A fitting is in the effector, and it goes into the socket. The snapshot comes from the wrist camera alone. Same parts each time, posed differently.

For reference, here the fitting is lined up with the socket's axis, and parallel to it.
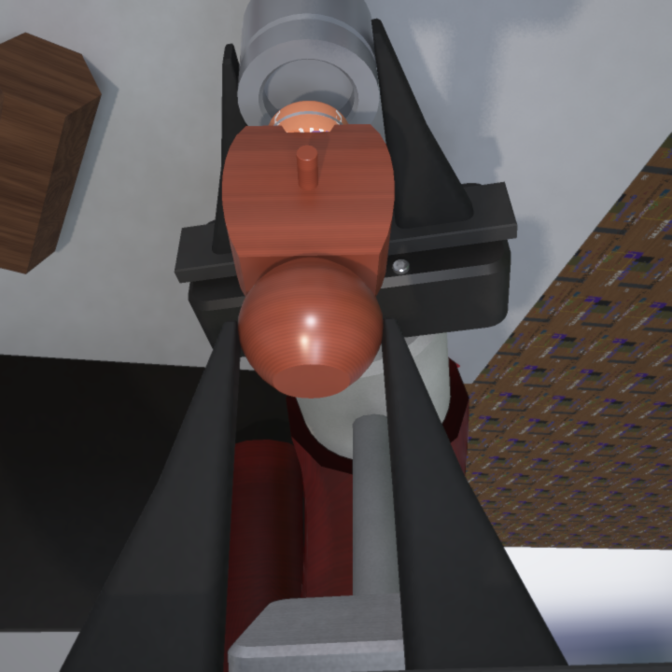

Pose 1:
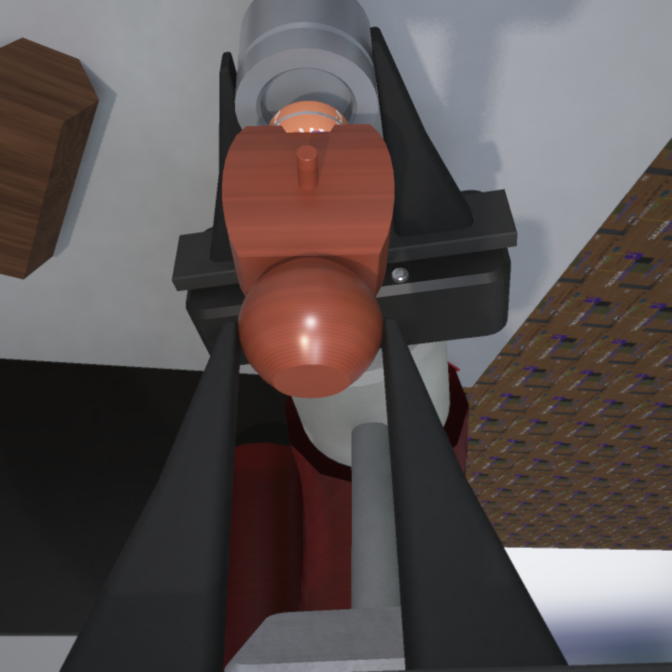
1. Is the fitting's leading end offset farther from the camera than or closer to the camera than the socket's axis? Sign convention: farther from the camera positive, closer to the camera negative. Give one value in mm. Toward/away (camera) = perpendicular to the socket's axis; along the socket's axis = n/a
0.0
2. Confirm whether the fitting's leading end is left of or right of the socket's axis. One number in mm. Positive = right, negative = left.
0.5
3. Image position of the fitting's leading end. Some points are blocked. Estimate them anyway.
(309, 132)
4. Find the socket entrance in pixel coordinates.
(306, 110)

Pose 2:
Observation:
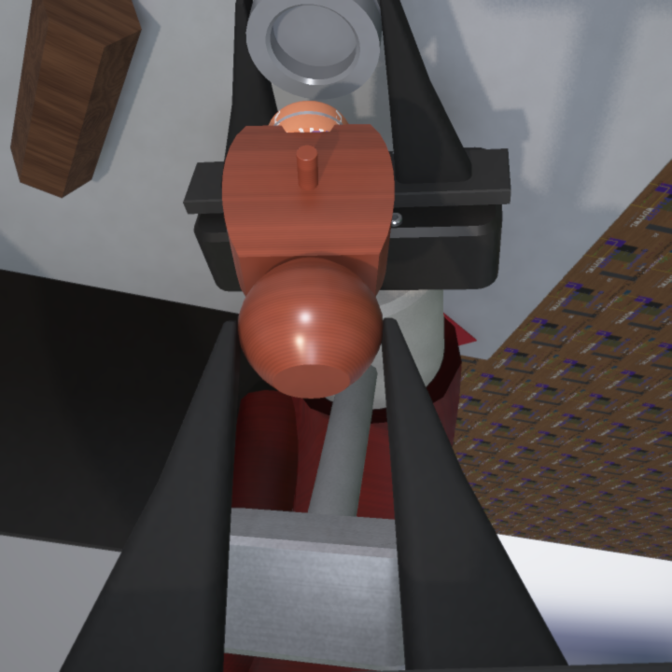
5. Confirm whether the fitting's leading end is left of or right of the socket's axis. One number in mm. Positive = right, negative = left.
2.7
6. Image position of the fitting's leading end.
(309, 132)
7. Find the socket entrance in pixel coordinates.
(312, 47)

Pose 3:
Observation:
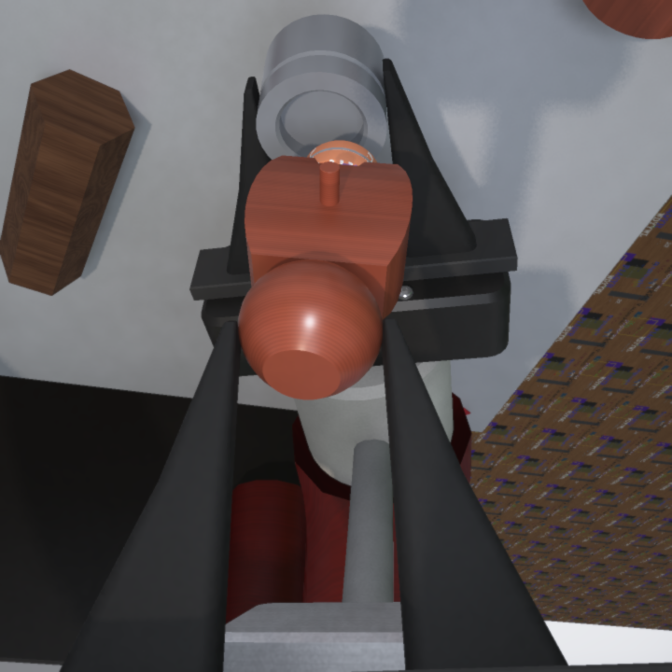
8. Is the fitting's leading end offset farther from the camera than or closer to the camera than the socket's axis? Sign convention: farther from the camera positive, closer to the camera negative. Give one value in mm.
0.1
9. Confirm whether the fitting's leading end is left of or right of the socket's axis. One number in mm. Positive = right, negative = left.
5.8
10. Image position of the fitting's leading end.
(342, 173)
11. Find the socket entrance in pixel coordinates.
(321, 130)

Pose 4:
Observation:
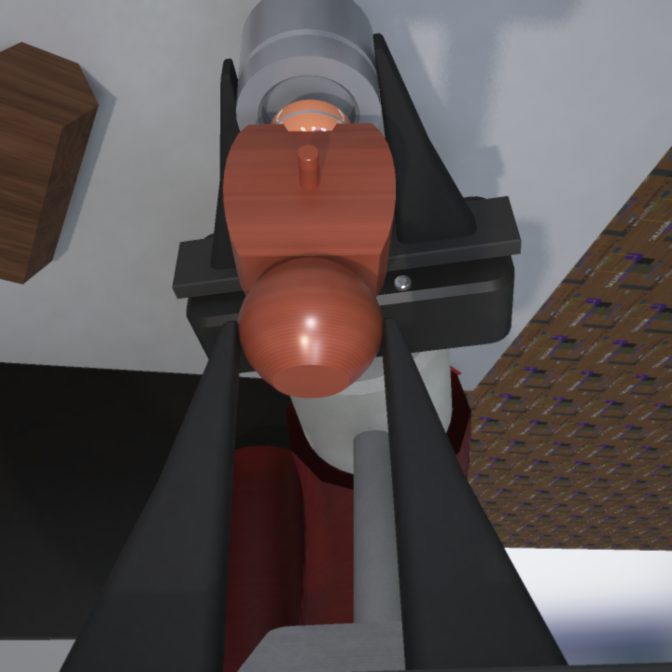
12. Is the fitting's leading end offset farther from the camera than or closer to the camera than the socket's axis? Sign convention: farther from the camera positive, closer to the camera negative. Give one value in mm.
0.0
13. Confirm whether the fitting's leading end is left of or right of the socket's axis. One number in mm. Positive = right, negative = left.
0.5
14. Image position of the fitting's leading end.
(311, 131)
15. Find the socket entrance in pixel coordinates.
(308, 118)

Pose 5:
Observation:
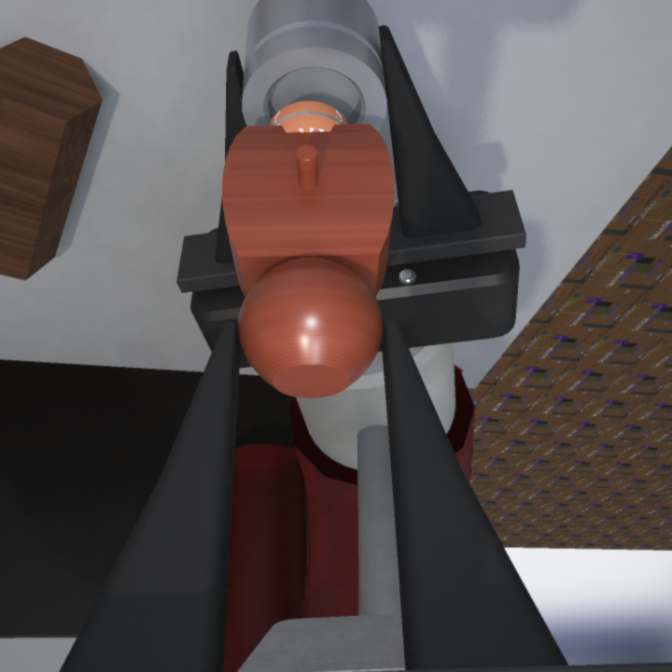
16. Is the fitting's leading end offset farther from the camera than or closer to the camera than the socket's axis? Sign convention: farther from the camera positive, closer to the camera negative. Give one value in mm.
1.5
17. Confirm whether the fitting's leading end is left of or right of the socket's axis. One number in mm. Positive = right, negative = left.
-1.4
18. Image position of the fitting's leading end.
(309, 132)
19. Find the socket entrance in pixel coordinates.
(314, 110)
